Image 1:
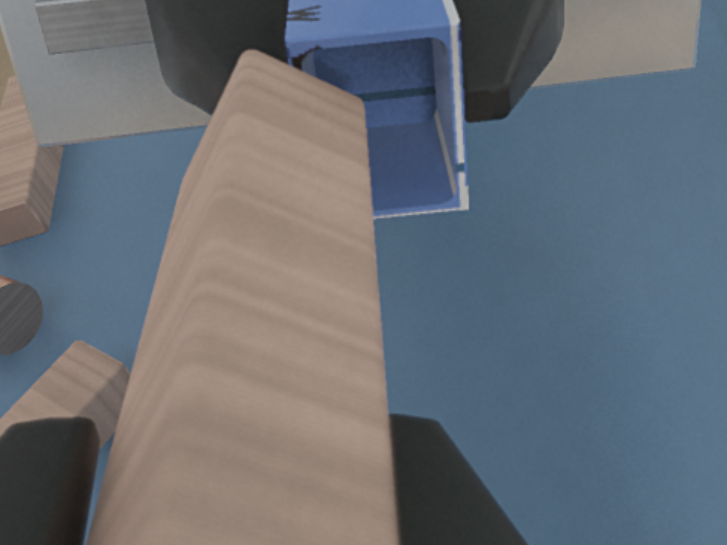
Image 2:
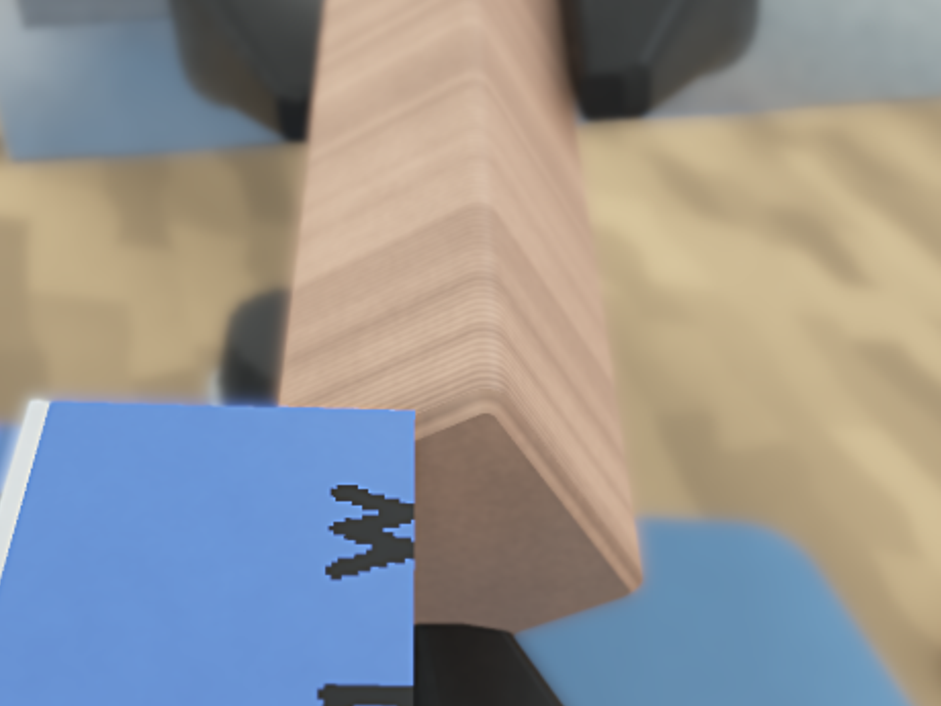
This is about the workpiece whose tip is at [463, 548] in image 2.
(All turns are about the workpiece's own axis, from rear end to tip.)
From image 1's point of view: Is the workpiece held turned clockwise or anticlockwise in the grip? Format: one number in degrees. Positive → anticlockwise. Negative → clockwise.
-26
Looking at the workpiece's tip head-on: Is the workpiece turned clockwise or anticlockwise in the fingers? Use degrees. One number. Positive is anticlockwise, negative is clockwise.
26
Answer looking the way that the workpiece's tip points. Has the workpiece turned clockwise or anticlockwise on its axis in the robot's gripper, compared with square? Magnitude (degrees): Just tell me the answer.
Clockwise, 26°
